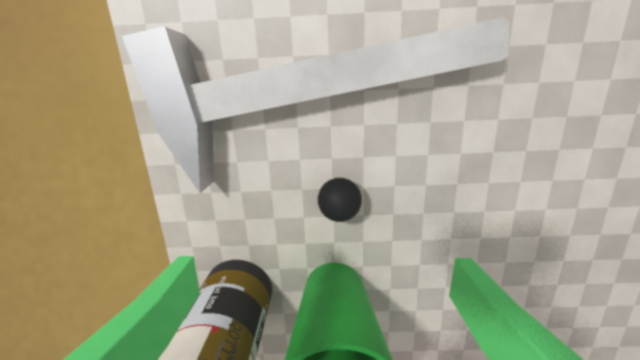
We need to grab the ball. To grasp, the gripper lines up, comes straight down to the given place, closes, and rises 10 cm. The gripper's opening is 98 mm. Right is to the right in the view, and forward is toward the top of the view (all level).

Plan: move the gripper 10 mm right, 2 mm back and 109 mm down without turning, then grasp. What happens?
It's held firmly, and lifts cleanly.

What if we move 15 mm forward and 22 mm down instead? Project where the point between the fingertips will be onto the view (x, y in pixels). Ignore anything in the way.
[323, 217]
